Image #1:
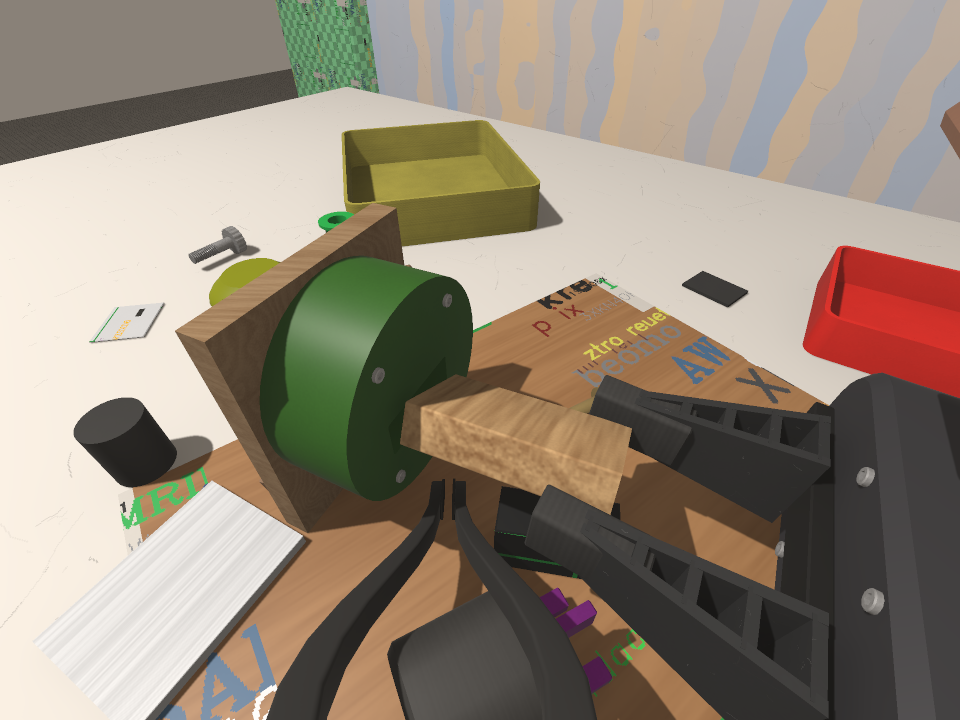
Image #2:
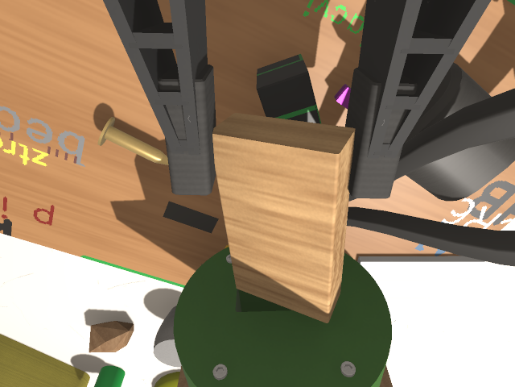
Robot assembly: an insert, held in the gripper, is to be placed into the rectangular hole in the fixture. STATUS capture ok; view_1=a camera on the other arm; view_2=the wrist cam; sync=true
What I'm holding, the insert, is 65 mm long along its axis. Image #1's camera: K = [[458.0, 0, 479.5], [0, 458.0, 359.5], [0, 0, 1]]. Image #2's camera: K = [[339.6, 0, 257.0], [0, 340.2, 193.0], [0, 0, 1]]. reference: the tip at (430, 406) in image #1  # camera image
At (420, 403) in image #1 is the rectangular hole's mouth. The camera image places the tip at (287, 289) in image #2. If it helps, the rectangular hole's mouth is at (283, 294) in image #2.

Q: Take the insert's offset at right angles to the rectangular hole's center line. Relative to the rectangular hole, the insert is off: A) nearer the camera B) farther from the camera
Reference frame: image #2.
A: A
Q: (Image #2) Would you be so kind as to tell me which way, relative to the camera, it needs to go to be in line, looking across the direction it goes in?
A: Away from the camera
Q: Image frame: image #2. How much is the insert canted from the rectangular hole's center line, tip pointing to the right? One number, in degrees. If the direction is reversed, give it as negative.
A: +1
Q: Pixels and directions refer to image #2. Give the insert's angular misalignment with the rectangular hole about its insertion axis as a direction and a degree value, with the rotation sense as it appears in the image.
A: clockwise 28 deg
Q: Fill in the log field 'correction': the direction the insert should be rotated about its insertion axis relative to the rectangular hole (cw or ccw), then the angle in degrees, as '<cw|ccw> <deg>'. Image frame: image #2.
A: ccw 28
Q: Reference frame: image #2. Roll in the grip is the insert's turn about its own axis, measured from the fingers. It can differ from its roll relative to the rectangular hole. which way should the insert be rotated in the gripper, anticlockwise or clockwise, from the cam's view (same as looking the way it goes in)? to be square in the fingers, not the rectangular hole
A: anticlockwise
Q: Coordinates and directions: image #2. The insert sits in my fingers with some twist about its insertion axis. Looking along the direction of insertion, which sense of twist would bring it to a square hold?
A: Counterclockwise
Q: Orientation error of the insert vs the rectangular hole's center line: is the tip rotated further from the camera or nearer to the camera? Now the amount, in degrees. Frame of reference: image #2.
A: further, 1°
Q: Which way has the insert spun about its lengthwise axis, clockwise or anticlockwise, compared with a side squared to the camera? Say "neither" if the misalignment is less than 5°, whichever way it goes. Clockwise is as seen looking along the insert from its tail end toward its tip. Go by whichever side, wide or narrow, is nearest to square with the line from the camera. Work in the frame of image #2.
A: clockwise
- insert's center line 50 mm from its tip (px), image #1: (573, 453)
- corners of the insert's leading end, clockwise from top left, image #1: (405, 401), (456, 373), (450, 409), (399, 445)
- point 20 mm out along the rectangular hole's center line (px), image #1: (472, 422)
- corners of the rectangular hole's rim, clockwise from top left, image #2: (237, 280), (328, 277), (335, 309), (235, 312)
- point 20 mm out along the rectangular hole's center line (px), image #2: (283, 257)
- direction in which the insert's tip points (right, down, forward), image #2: [0.08, 0.81, 0.57]
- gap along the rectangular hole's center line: 4.8 mm
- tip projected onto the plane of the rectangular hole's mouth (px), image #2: (287, 298)
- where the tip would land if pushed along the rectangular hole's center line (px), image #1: (418, 401)
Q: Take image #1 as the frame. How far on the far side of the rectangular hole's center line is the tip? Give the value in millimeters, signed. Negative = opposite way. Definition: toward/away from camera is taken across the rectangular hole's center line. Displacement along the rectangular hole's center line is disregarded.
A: -2.2
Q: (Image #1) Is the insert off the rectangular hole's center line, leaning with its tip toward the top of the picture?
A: no
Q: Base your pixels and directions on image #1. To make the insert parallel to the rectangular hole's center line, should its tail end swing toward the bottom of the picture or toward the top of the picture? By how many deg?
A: down, 2°
